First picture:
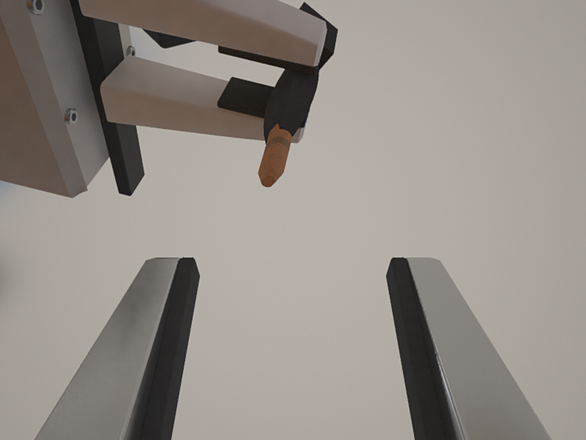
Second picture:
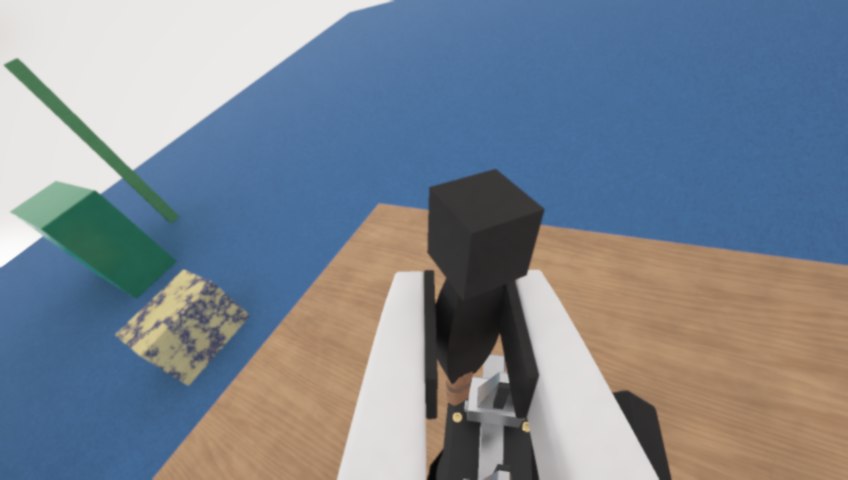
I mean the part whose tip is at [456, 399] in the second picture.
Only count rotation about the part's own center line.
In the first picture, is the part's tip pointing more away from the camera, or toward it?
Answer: toward
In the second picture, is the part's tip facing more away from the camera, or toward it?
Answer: away
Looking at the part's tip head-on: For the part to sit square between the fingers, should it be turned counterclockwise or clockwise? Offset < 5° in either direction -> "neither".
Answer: counterclockwise
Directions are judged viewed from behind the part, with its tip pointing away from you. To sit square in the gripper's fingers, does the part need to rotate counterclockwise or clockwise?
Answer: clockwise
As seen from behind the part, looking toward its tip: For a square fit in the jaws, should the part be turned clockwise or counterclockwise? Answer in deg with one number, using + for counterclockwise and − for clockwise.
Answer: -27
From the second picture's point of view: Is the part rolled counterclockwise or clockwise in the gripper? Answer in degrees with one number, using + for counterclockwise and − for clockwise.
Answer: 27
